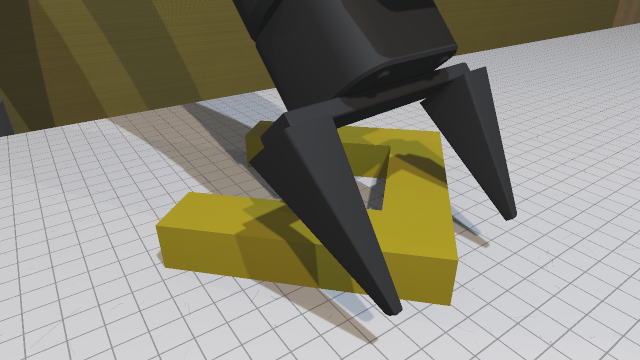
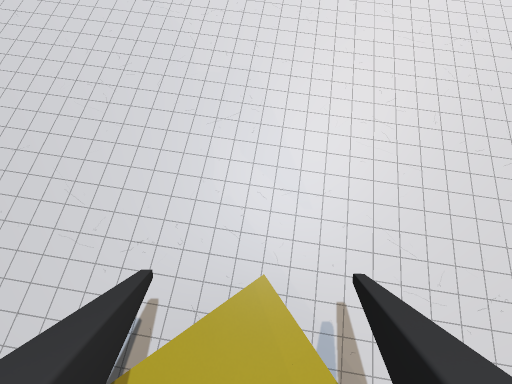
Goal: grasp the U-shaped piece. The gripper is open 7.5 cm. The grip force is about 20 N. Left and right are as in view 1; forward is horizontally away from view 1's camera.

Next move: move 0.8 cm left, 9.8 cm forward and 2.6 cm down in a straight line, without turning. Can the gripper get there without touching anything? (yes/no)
no
